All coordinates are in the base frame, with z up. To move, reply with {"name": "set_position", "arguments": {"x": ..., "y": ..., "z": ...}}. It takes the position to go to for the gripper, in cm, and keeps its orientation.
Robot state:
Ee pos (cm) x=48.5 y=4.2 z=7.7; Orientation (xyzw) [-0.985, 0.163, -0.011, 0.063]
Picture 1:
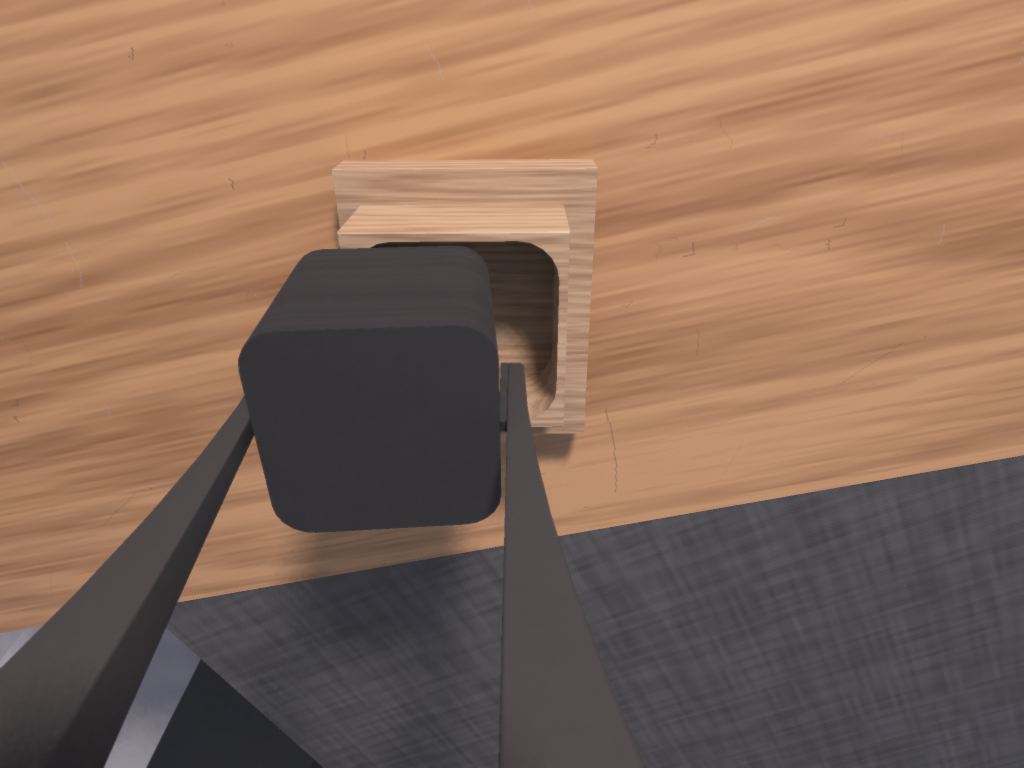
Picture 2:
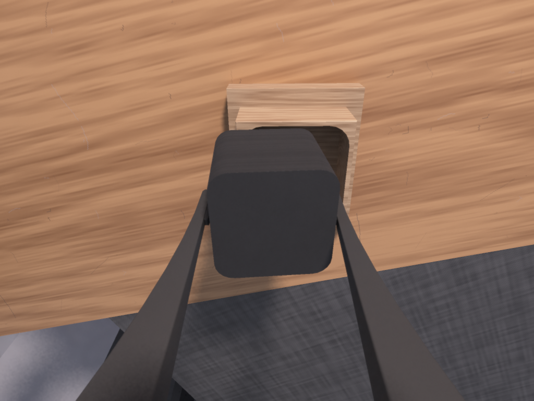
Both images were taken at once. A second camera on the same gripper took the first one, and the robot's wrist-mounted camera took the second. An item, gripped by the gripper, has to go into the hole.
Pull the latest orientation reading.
[-0.985, 0.163, -0.011, 0.063]
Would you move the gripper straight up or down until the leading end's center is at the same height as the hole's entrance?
{"name": "set_position", "arguments": {"x": 48.5, "y": 4.2, "z": 6.9}}
